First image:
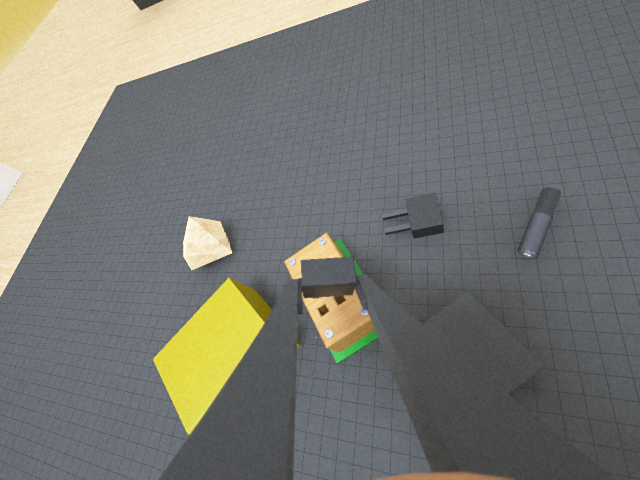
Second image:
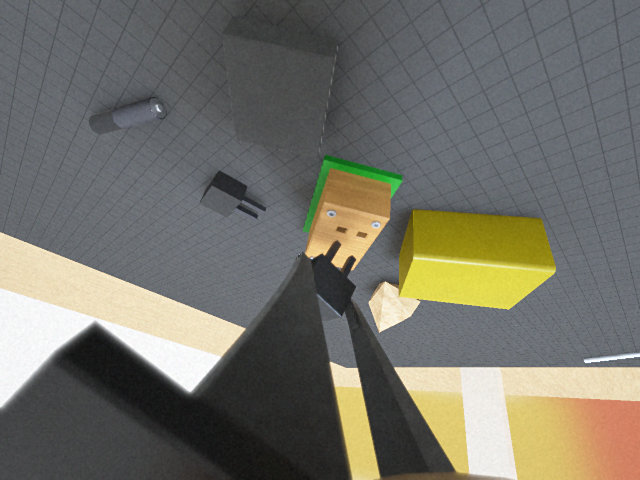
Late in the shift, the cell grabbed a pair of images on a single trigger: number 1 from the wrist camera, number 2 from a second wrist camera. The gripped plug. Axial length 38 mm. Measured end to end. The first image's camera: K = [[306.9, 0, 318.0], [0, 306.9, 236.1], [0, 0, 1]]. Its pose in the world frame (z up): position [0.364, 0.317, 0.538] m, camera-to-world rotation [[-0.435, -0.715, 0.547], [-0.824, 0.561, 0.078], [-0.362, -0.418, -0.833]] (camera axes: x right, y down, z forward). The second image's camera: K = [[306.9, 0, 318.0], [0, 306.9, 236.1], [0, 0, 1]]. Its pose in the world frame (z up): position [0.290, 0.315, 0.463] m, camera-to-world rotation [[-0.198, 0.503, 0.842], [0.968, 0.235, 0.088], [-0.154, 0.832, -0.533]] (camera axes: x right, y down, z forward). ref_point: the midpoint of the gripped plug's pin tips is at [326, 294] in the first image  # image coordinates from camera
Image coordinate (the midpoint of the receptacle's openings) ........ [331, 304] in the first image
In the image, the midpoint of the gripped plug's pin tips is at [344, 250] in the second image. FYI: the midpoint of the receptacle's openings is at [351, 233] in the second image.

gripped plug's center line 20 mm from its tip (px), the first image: [327, 283]
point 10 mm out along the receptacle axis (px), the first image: [325, 300]
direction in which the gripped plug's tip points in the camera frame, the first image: [0.00, 0.46, 0.89]
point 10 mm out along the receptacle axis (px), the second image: [349, 248]
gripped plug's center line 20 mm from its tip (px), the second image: [330, 276]
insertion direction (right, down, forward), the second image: [0.15, -0.83, 0.53]
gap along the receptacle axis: 11.2 mm
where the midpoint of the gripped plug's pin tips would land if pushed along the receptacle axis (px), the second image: [346, 234]
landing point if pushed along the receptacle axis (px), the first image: [332, 299]
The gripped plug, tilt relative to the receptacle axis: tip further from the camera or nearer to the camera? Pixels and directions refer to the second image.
further
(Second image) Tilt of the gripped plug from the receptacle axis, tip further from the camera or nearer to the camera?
further
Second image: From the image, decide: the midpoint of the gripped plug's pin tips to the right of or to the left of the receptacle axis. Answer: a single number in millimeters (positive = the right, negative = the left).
-2.5
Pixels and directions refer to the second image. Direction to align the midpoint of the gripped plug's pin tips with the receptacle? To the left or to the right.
right
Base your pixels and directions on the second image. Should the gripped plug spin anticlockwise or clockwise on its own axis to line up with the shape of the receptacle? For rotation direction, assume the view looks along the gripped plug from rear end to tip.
anticlockwise
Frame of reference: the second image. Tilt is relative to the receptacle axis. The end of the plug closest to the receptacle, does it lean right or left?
It leans right.
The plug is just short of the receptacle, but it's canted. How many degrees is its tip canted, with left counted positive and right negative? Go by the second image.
-16.6°
